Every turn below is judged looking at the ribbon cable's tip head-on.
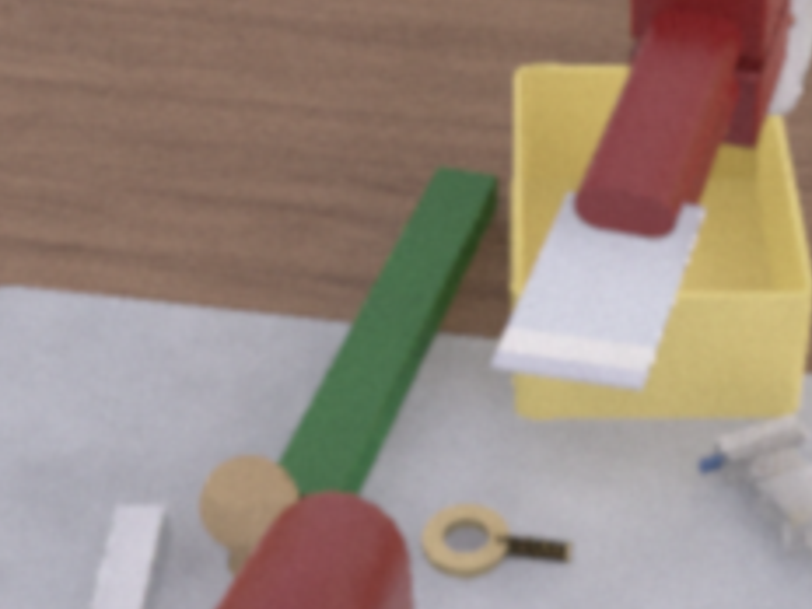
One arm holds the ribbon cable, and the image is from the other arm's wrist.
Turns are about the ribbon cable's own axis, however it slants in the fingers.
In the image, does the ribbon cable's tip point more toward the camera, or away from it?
toward
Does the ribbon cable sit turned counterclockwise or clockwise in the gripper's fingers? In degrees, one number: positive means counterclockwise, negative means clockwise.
+4
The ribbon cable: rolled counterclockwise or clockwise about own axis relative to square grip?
counterclockwise
